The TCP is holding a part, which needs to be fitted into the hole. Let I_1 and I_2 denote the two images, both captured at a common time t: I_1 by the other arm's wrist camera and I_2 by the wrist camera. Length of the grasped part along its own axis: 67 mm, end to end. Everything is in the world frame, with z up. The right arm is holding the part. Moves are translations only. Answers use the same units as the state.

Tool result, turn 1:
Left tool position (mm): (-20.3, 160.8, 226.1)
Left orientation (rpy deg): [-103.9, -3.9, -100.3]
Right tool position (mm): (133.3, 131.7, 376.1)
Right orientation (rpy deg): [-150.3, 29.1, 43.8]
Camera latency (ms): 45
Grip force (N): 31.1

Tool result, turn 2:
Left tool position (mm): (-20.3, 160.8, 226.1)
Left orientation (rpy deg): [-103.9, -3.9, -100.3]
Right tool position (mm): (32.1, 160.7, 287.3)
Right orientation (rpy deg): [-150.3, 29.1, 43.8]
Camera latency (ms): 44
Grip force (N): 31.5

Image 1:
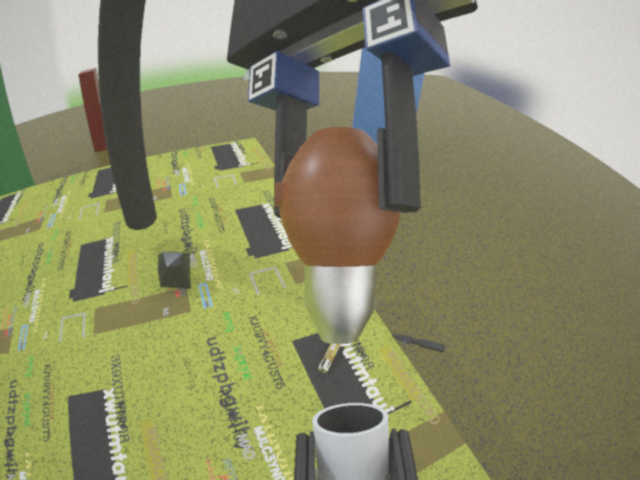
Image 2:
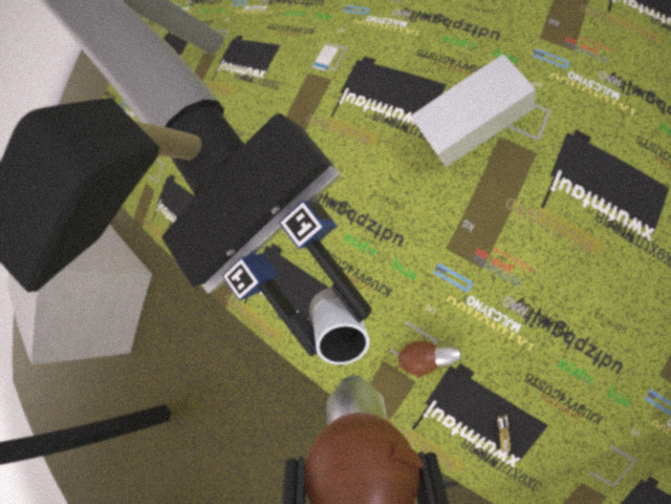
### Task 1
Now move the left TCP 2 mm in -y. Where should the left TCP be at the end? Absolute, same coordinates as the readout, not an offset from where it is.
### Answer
(-20.3, 158.8, 226.1)
